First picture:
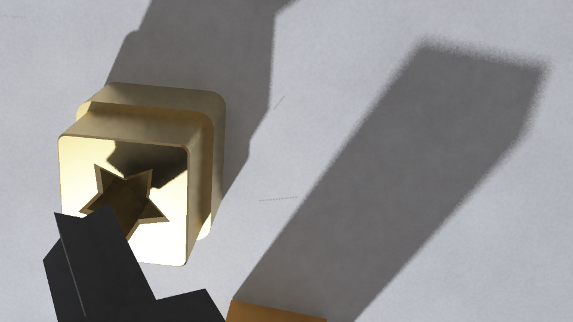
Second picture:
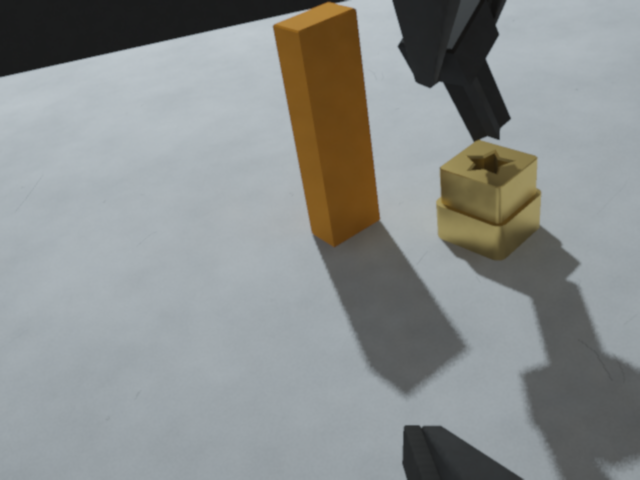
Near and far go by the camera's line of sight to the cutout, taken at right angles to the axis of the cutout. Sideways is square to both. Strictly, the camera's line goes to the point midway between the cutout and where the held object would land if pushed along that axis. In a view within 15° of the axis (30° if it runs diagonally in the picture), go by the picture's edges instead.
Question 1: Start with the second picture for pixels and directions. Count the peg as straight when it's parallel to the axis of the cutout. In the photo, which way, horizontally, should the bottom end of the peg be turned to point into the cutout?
Left

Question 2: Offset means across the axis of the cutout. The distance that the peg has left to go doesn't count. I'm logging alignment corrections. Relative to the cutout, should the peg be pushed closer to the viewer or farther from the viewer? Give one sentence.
It should be pushed closer to the viewer.

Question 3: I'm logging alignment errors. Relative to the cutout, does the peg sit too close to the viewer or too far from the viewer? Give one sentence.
It sits too far from the viewer.

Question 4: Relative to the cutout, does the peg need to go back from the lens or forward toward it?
Forward toward the lens, 4.0 mm.

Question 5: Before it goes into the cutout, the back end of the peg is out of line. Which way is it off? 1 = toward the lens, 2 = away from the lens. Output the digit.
1

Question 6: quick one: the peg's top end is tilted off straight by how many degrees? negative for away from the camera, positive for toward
+25°

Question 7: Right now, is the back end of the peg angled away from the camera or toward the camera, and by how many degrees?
Toward the camera, 25 degrees

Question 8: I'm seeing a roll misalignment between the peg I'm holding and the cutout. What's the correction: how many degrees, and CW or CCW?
4° CW

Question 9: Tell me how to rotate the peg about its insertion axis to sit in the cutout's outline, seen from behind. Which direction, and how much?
Clockwise, 4 degrees

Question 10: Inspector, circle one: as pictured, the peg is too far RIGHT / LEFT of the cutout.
Right
